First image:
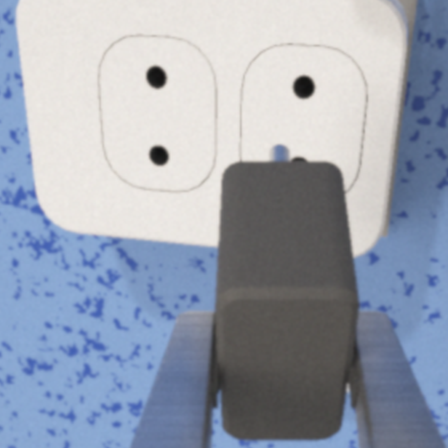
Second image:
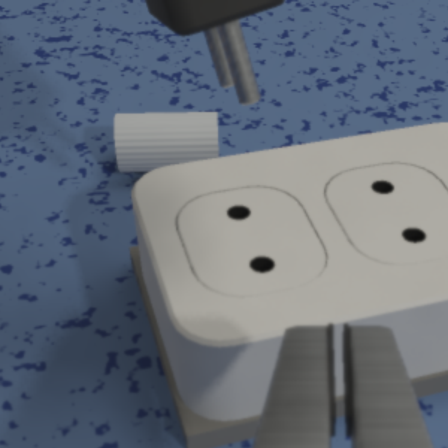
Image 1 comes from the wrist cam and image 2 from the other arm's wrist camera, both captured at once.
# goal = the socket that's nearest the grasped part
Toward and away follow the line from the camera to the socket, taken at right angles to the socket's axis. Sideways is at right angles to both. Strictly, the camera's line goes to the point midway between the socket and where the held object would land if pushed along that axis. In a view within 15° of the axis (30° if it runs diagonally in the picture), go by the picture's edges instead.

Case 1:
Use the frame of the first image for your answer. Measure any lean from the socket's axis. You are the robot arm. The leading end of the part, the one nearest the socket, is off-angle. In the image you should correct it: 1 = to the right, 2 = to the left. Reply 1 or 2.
1
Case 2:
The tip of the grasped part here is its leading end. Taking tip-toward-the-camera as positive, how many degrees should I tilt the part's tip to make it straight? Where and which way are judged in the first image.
-13 degrees
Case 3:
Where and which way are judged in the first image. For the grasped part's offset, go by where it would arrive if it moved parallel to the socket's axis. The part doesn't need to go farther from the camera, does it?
No, it doesn't.
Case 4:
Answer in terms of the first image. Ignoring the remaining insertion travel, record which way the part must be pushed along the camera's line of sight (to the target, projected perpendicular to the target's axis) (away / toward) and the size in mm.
Toward, 5 mm
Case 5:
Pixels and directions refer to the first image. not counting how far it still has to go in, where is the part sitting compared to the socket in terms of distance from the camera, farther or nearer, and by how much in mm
farther, 5 mm
